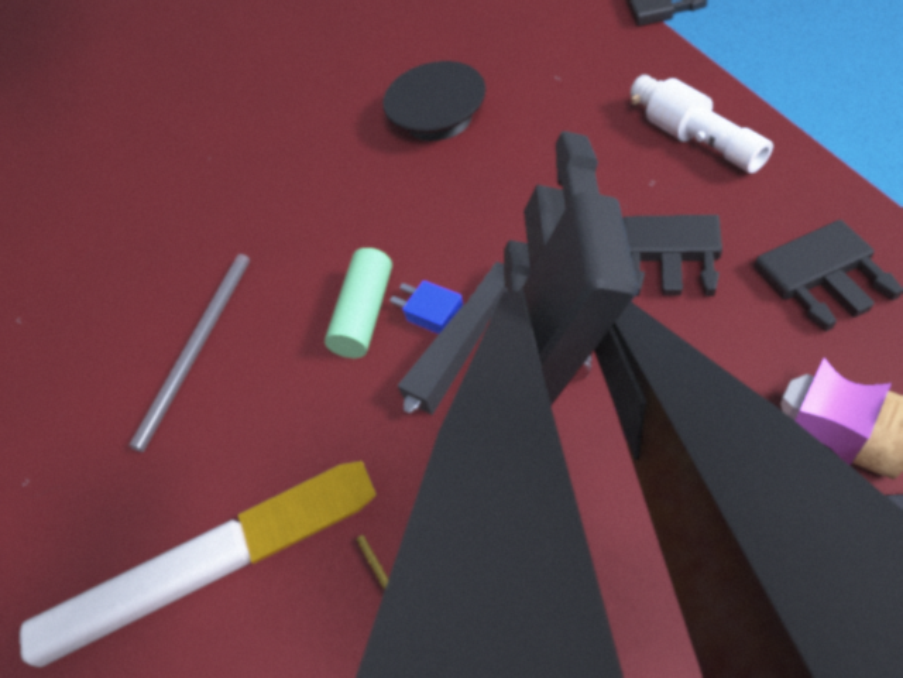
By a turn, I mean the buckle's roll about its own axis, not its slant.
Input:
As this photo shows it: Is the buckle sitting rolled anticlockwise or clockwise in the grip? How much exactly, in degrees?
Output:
17° clockwise
